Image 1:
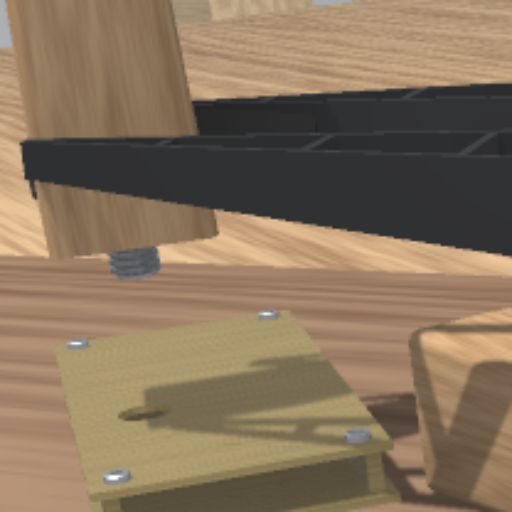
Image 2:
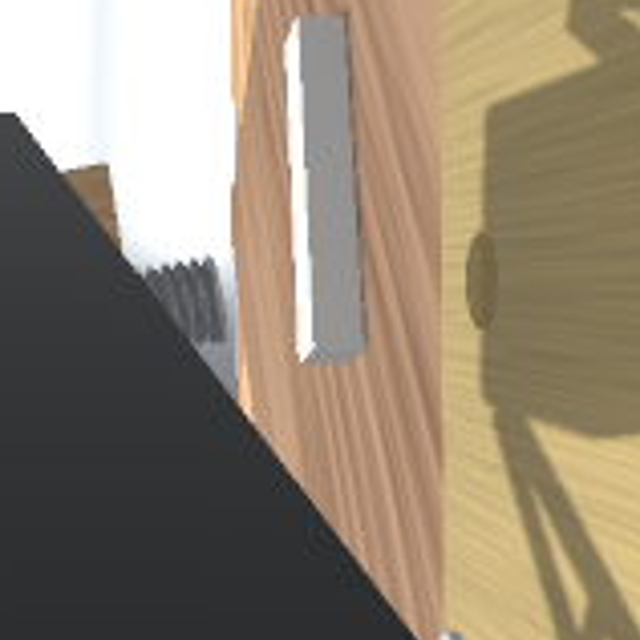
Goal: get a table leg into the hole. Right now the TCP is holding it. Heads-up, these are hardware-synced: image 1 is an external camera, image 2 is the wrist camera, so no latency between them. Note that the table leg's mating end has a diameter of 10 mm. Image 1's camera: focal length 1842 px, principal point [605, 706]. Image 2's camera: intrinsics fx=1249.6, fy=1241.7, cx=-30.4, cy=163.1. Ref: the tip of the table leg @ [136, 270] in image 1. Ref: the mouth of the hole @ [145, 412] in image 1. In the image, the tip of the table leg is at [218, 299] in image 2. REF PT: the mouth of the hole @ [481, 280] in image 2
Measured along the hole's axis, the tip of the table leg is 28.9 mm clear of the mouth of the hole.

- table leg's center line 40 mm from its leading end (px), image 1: [98, 63]
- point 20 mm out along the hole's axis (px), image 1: [126, 315]
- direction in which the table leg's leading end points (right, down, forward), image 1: [0.03, 0.81, 0.58]
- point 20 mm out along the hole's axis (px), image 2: [296, 275]
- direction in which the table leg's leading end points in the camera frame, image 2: [0.99, -0.15, -0.06]
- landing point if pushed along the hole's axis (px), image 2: [492, 307]
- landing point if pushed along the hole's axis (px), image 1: [163, 413]

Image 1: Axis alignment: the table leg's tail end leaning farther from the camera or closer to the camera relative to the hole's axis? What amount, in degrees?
closer, 10°

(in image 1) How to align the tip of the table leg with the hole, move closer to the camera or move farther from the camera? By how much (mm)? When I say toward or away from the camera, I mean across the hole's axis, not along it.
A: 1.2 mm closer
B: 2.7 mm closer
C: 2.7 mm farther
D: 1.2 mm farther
C

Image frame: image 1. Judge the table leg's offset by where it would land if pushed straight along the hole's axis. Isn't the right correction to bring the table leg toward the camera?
No

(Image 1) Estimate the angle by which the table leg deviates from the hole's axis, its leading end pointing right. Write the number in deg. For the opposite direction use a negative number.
0

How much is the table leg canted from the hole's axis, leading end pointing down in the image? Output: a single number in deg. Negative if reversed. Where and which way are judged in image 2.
-10
